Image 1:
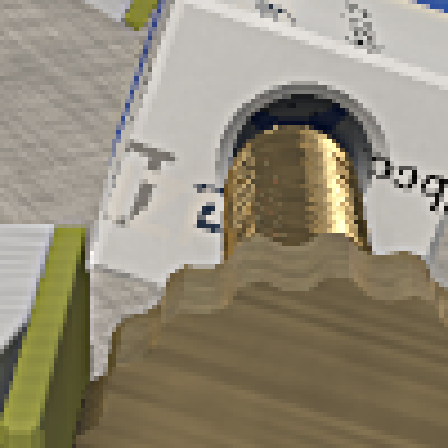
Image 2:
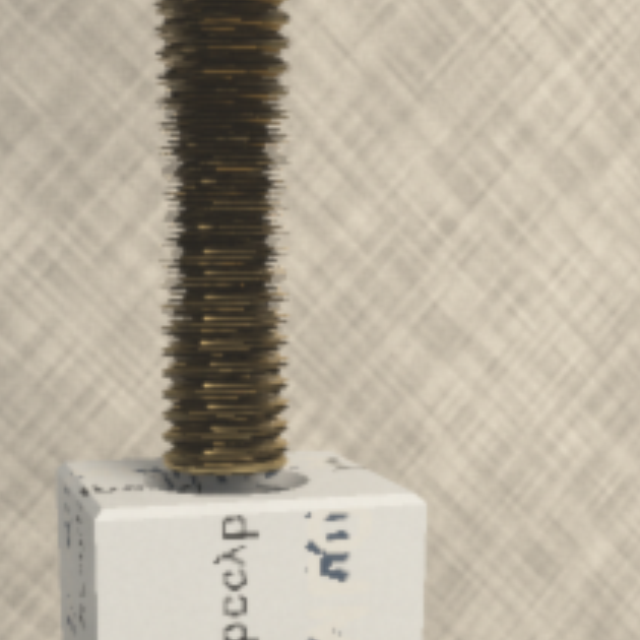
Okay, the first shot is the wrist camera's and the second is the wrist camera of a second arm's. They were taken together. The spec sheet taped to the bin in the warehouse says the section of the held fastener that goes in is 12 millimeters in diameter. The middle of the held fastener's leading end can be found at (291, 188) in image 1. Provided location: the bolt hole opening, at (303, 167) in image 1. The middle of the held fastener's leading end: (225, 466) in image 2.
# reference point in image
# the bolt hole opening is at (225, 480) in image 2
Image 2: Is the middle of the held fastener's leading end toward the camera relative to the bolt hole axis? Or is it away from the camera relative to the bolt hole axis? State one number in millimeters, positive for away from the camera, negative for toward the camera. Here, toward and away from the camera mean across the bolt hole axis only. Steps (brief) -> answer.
Image 2: tip at (225, 466), bolt hole at (225, 480)
Image 1: tip at (291, 188), bolt hole at (303, 167)
Let g be the gap along the axis, d the offset away from image 2's camera, and s the offset to the right in image 2
s ≈ 0.0 mm
In image 2 it looks 1.3 mm out along the axis: 0.98 g + 0.17 d = 1.3
In image 1 it looks 1.8 mm out along the axis: 0.28 g + 0.77 d - 0.57 s = 1.8
Solving: g = 1.0 mm, d = 2.0 mm
=> 2.0

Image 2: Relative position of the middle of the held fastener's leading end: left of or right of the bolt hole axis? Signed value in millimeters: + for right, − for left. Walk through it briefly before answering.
Tip at (225, 466), bolt hole at (225, 480)
Gap along the axis ≈ 1.0 mm
Pushed straight in, it lands at (225, 476)
Its miss has a component of 0.2 px left
Scale that way ≈ 10.88 px/mm
Offset = 0.2 / 10.88 = 0.0 mm
=> 0.0
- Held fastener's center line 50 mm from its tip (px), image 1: (306, 415)
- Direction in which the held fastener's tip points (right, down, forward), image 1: [-0.01, -0.26, 0.96]
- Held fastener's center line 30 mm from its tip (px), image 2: (223, 122)
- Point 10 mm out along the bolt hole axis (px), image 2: (225, 369)
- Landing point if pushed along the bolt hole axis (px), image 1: (291, 185)

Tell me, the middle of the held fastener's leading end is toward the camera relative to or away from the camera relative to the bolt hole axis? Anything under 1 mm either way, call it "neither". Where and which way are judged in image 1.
Away
